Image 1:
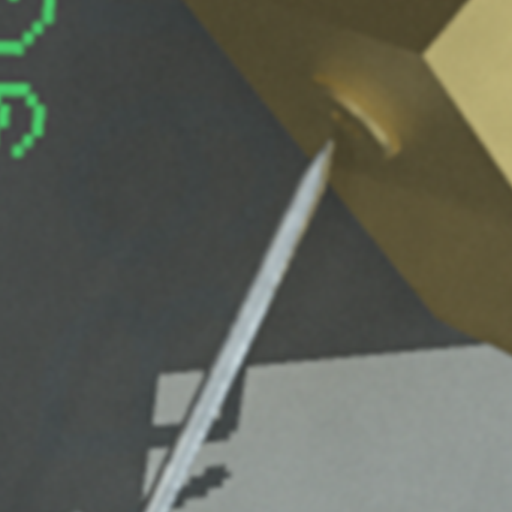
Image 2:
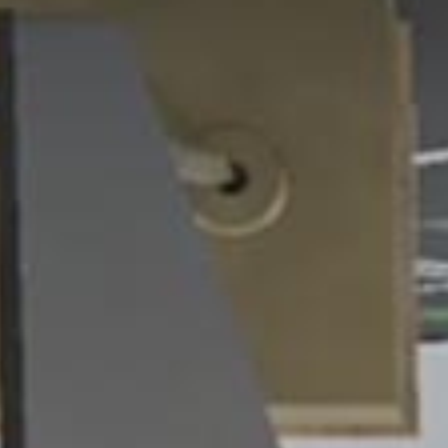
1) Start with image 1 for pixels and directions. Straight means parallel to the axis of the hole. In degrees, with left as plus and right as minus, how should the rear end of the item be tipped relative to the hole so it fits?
+15°
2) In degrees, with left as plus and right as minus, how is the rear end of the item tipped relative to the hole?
-15°
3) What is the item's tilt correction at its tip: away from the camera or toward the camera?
The tip needs 11° away from the camera.
